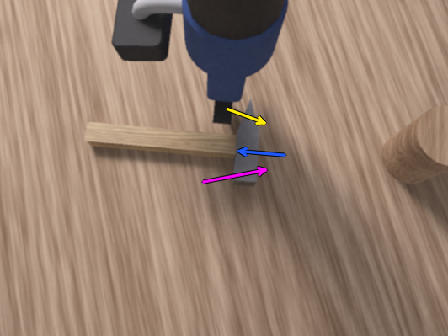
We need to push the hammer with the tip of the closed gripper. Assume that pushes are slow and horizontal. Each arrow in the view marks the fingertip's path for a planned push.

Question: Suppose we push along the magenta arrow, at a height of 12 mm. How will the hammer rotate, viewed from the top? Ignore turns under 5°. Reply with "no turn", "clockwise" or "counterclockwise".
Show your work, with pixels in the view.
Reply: The push goes from (203, 181) to (265, 170).
In the view, it goes mostly right.
The center of mass is at (237, 149).
The push's line passes below the center of mass.
Pushing right, below the center of mass, turns it counterclockwise.
Answer: counterclockwise
